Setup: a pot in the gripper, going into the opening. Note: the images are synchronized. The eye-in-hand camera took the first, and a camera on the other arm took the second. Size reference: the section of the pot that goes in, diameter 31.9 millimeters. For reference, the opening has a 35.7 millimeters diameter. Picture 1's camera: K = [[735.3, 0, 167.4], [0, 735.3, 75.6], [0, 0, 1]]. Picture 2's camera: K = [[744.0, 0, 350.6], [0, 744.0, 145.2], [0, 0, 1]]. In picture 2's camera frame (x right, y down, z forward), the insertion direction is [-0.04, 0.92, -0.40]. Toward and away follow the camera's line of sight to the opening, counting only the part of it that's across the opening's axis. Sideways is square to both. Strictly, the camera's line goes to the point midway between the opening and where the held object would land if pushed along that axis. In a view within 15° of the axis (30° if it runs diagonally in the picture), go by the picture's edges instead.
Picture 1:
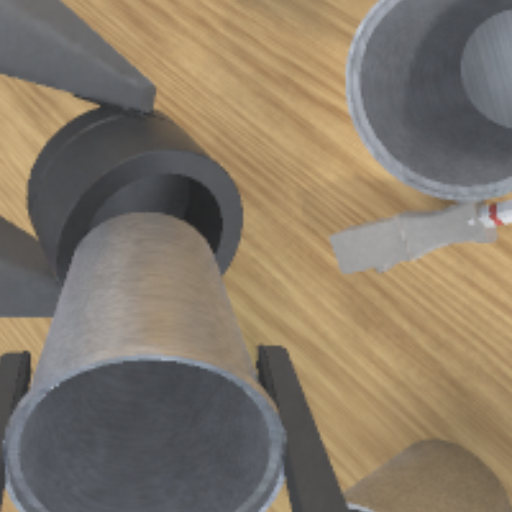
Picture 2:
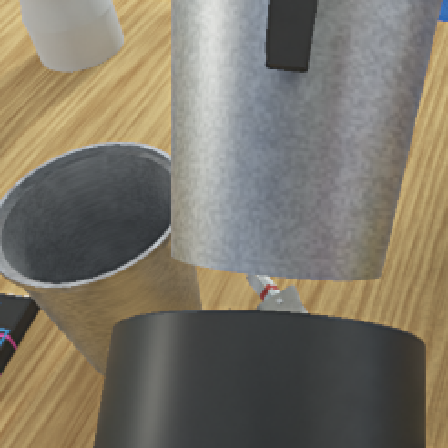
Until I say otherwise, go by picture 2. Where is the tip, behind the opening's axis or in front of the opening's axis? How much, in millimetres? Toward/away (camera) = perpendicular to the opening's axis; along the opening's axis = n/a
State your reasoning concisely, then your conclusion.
Picture 2: tip at (277, 263), opening at (271, 339)
Picture 1: tip at (143, 273), opening at (154, 242)
Let g be the gap along the axis, d the offset away from picture 2's camera, and s the offset to the right in picture 2
s ≈ 0.1 mm
In picture 2 it looks 11.1 mm out along the axis: 0.99 g - 0.15 d = 11.1
In picture 1 it looks -5.9 mm across the axis (right is positive): 0.88 d - 0.48 s = -5.9
Solving: g = 10.2 mm, d = -6.6 mm
Answer: 6.6 mm in front
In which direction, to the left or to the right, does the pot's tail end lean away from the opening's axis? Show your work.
Tip at (277, 263)
20 mm back along its center line: (292, 133)
If it were straight, that would be at (287, 143)
The difference has a component of 4.0 px to the right
At about 6.33 px/mm, that's 4.0 / 6.33 = 0.6 mm
Its tail end leans asin(0.6 / 20) = 2° that way, so its tip points to the left
Answer: Right
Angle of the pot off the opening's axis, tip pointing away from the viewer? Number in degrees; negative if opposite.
+20
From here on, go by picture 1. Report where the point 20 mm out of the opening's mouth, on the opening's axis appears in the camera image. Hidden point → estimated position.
(189, 291)
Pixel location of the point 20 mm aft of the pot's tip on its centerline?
(144, 339)
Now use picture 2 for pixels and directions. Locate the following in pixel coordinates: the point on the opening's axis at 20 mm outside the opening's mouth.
(281, 216)
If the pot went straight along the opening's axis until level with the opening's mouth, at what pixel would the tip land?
(272, 332)
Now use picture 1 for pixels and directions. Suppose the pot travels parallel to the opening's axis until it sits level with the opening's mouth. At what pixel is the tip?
(127, 249)
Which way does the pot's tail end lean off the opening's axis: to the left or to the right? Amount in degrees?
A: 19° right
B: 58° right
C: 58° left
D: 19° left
D
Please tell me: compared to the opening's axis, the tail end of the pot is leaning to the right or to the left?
Left
